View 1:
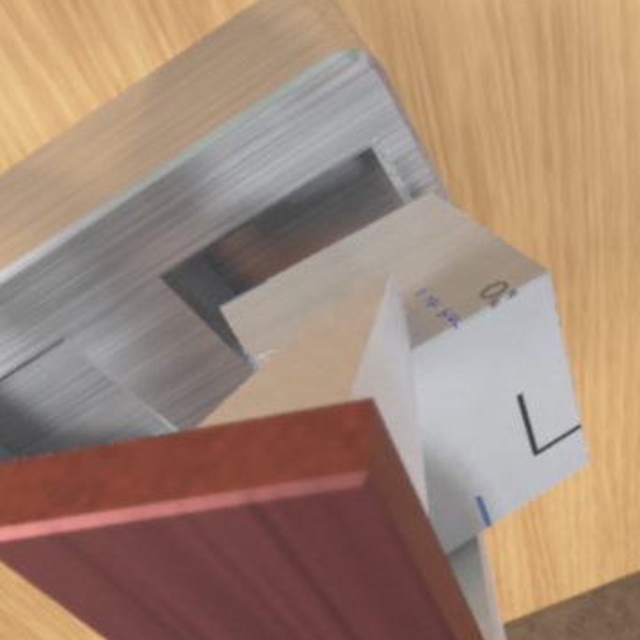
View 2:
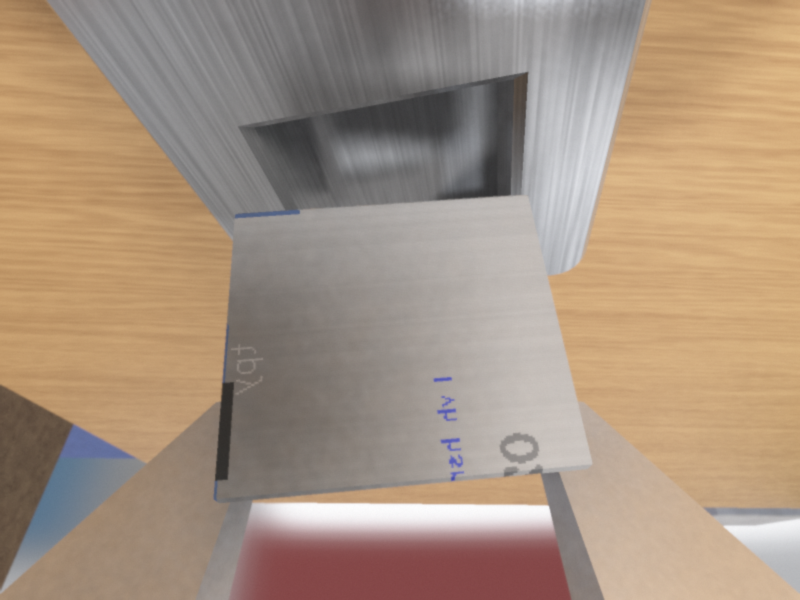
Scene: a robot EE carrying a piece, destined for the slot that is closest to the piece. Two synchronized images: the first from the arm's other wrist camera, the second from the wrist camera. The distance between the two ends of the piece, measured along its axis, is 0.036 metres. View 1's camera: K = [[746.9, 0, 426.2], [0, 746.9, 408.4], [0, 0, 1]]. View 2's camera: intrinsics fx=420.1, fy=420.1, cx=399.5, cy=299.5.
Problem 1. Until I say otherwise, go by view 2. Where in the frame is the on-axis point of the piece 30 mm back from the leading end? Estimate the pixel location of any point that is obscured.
x=400, y=438
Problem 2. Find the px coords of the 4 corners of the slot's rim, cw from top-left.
x=252, y=133, x=515, y=85, x=509, y=262, x=334, y=283
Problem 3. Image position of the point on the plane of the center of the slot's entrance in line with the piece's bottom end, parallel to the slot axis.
x=387, y=220
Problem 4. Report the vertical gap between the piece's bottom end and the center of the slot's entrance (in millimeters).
12.2 mm
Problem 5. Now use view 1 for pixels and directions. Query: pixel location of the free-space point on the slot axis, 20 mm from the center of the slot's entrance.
x=356, y=359
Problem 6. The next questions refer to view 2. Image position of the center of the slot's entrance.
x=402, y=208
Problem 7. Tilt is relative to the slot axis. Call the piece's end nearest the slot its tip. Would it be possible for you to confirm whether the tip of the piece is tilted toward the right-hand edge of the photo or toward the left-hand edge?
It is tilted toward the left-hand edge.
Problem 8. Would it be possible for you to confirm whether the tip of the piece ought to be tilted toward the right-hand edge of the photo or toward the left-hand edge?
It ought to be tilted toward the right-hand edge.
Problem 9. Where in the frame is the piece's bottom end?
x=386, y=267
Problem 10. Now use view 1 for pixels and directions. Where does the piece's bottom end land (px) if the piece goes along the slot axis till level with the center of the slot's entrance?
x=352, y=301
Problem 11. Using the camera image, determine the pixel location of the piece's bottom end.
x=367, y=338
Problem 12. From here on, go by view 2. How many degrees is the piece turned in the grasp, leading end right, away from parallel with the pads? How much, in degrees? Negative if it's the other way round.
-4.8
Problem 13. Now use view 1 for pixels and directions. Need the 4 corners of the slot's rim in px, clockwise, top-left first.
x=173, y=277, x=373, y=150, x=467, y=309, x=300, y=408
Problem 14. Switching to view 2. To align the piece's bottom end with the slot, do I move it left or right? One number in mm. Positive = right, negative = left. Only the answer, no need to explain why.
3.0
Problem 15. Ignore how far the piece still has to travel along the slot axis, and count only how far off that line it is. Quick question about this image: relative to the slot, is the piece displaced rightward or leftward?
It's displaced leftward.
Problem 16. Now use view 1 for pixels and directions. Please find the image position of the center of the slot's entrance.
x=332, y=295
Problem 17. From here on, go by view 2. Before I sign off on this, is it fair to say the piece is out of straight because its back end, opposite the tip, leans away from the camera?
Yes
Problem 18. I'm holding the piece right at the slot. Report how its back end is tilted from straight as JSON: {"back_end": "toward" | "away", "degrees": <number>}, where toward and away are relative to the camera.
{"back_end": "away", "degrees": 11.7}
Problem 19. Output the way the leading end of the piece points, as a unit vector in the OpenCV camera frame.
[-0.08, -0.92, 0.38]
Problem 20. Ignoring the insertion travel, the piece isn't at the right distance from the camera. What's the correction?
Bring it closer to the camera.
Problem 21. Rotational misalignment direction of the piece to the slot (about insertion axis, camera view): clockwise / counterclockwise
clockwise
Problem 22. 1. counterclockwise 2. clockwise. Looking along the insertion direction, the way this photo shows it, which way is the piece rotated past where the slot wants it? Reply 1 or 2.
2
